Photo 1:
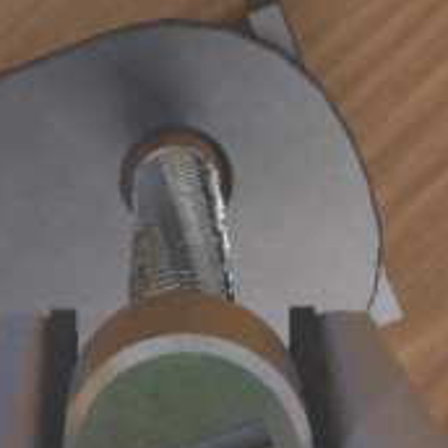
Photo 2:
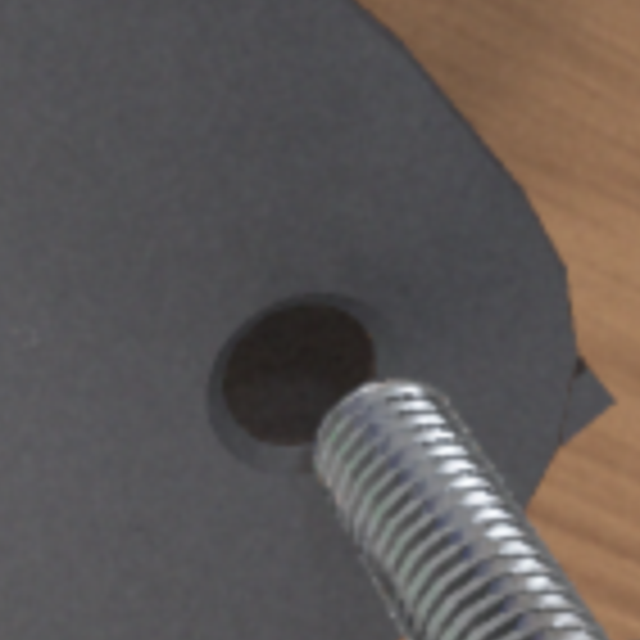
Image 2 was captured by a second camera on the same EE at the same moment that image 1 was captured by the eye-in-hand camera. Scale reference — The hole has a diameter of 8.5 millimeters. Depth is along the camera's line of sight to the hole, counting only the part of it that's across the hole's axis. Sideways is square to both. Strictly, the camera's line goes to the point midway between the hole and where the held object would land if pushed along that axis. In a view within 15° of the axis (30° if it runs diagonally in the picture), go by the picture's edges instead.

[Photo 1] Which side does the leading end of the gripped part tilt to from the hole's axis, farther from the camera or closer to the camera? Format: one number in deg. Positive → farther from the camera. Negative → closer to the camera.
0
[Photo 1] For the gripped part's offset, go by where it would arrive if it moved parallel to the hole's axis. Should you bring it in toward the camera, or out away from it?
Out away from it
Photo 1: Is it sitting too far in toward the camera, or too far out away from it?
Too far in toward the camera
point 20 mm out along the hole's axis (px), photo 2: (422, 580)
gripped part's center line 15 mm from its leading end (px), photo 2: (479, 597)
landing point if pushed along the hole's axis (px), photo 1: (175, 160)
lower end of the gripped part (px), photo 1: (176, 186)
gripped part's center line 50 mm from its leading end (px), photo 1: (186, 425)
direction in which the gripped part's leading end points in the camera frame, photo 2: [-0.32, -0.36, 0.88]
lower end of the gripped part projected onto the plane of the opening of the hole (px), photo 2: (339, 371)
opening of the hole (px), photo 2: (306, 385)
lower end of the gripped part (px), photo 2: (383, 442)
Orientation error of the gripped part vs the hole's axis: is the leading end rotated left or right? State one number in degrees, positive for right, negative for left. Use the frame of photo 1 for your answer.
0
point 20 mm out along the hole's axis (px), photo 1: (179, 251)
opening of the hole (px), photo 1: (176, 180)
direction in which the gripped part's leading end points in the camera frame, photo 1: [0.04, -0.12, 0.99]
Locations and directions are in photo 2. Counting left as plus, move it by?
2 mm
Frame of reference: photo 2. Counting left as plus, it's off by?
-2 mm
